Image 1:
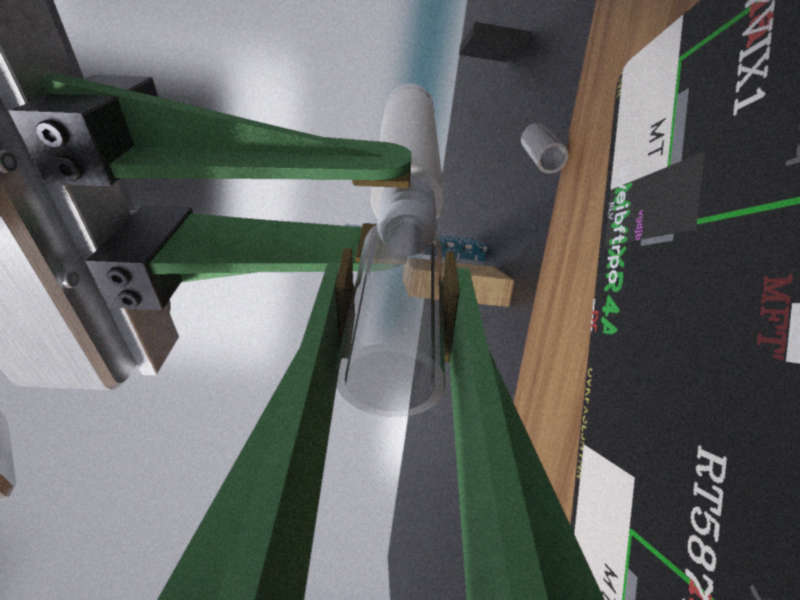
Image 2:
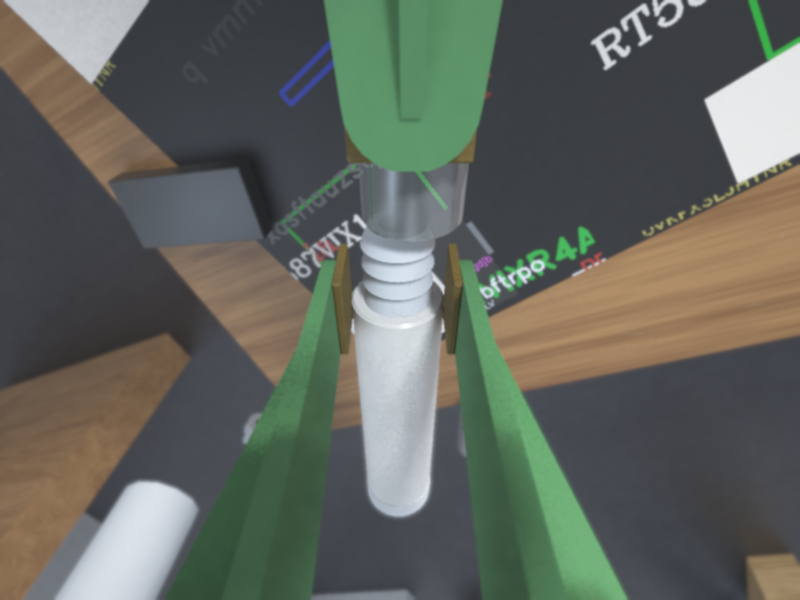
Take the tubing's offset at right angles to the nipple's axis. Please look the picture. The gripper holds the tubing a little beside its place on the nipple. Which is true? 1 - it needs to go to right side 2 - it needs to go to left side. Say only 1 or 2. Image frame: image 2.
2

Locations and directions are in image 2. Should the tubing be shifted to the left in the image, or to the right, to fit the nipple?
It should be shifted to the left.

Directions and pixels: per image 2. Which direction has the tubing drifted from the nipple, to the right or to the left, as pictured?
It has drifted to the right.

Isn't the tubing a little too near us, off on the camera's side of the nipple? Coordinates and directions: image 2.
Yes

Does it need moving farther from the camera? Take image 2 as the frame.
Yes.

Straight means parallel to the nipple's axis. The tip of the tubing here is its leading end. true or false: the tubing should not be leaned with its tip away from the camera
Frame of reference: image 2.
true
